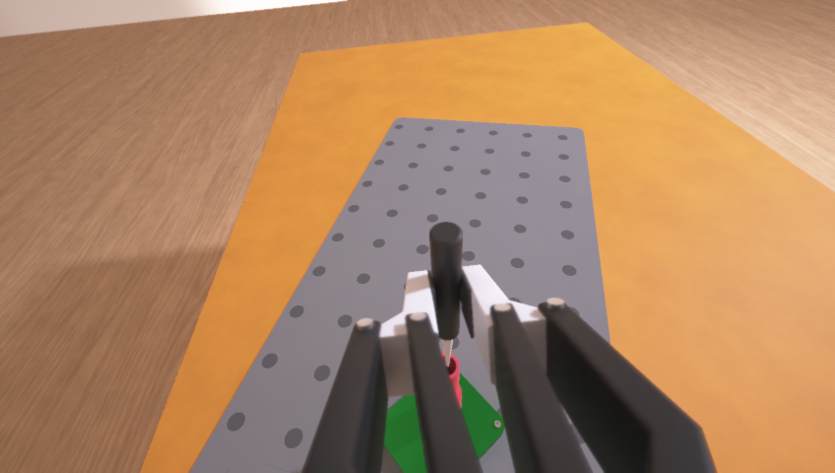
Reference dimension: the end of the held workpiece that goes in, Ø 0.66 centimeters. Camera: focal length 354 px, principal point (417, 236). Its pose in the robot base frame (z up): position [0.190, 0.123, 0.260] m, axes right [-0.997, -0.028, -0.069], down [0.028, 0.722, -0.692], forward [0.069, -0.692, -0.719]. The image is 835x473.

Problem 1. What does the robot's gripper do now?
It's lined up and straight, so slide it straight in.
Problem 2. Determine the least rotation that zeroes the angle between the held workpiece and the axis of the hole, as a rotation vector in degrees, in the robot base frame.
[0, 0, 0]
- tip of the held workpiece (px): (447, 365)
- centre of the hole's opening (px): (445, 365)
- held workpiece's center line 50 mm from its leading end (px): (447, 316)
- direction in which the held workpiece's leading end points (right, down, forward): [0.07, 0.69, 0.72]
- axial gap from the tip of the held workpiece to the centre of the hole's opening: 0 mm
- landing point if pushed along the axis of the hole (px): (447, 365)
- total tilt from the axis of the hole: 0.1°
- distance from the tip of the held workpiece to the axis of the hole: 1 mm
